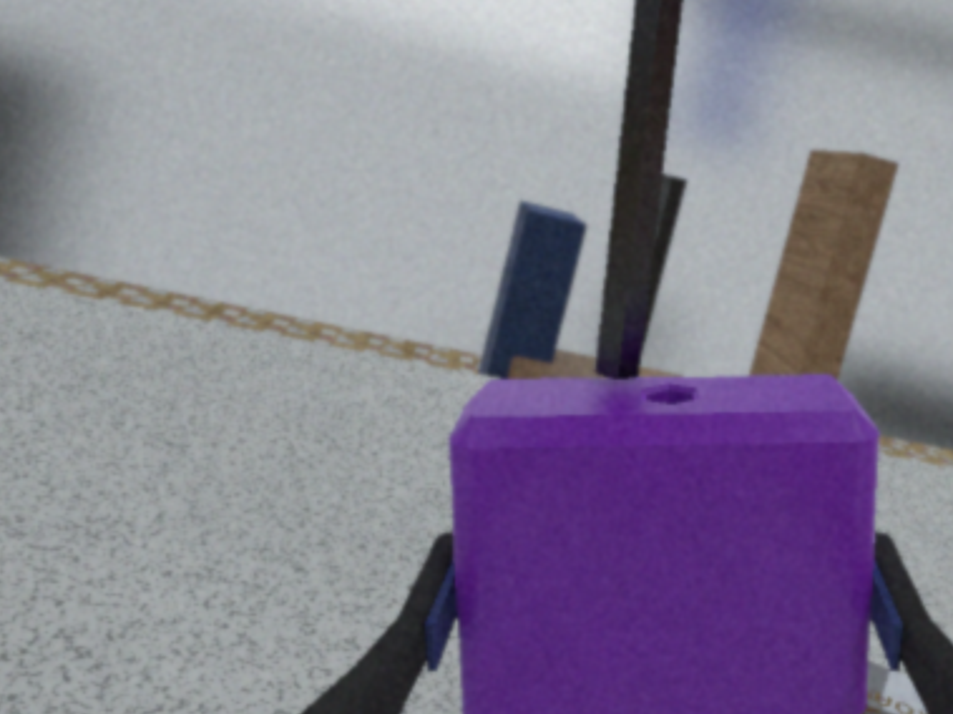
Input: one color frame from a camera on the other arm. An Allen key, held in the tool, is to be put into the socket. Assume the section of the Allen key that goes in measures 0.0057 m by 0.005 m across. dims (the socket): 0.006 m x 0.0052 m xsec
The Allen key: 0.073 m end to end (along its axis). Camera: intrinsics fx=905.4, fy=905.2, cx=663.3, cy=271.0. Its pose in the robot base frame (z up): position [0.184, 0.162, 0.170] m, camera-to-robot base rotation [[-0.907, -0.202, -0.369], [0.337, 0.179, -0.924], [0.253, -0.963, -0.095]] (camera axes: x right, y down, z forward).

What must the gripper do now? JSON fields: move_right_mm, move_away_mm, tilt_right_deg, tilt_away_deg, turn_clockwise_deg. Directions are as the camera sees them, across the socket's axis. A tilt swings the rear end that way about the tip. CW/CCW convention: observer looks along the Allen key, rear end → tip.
{"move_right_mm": 6.0, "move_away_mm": -4.0, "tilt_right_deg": -7, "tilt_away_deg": 2, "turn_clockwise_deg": 2}

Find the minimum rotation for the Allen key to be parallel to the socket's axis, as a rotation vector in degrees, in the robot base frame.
[3, 6, -1]

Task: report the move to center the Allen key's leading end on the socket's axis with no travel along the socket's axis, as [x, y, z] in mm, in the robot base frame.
[-4.2, 5.7, 1.2]

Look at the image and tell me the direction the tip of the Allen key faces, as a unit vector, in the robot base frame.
[-0.17, -0.06, -0.98]

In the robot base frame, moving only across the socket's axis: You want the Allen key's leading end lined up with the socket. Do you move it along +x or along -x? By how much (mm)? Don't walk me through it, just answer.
4 mm -x

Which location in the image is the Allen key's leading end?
[616, 372]

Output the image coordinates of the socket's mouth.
[670, 393]

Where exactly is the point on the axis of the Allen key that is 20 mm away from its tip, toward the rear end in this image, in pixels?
[635, 199]

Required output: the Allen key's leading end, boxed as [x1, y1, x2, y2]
[594, 365, 638, 381]

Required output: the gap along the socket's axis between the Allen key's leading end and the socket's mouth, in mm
1

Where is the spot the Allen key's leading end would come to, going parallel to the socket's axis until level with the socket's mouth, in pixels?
[616, 382]
